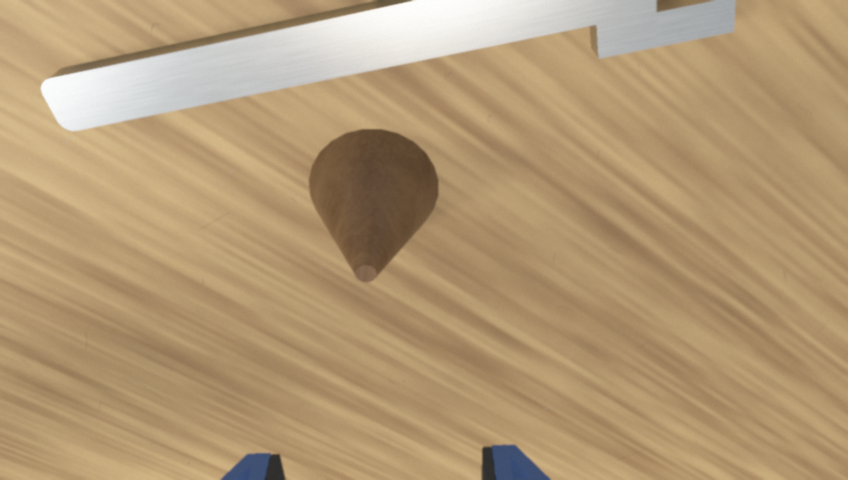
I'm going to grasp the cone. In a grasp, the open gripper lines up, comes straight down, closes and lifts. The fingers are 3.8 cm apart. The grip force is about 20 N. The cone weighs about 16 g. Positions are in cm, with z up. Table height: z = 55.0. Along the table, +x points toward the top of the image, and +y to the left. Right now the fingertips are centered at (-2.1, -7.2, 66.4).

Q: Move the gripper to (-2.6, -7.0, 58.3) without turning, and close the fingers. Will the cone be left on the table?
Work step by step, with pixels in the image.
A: Open fingertips: (323, 255) and (450, 250)
Their height above the table: 3.3 cm
Way in: clear.
The fingers overlap it by 1.5 cm from their tips.
Width at the pads: 1.6 cm
Once gripped, the pads press on it about 20° from head-on.
Weight: about 16 g
Center of mass: (372, 209), 0.3 cm horizontally from the middle of where it's gripped
The pads can hold that.
Answer: No.
